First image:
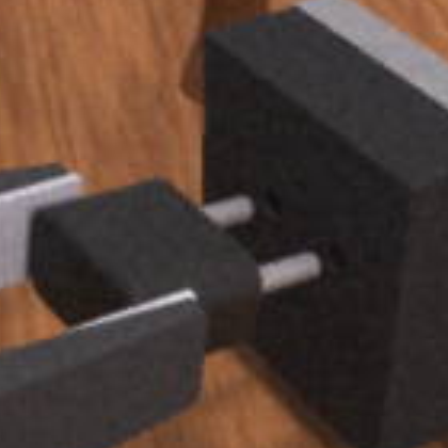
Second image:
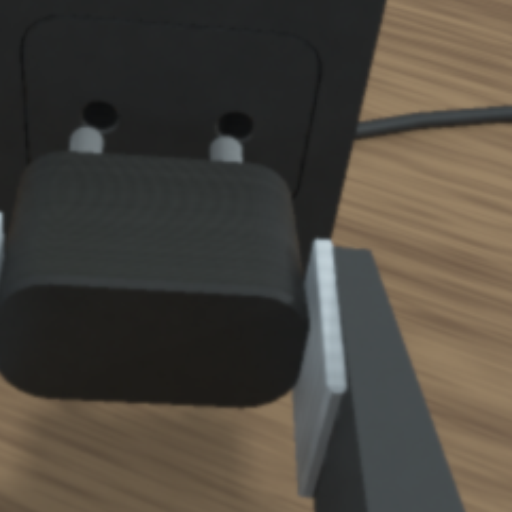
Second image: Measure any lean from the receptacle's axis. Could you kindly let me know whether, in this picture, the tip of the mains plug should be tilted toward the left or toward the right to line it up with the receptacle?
The tip should be tilted toward the right.
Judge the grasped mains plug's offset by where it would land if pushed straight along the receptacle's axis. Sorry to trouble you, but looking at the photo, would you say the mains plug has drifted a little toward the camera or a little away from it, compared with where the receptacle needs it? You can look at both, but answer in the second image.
away
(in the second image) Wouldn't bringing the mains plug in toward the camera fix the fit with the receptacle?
Yes
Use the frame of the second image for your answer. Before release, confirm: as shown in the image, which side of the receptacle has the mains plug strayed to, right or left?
Left
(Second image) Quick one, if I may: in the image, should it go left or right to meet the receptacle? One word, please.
right
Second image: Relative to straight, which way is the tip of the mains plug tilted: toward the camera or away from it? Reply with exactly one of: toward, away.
away
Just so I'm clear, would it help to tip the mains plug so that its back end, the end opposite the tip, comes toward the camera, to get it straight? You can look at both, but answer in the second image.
No
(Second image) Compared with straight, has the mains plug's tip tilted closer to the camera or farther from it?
Farther from the camera.
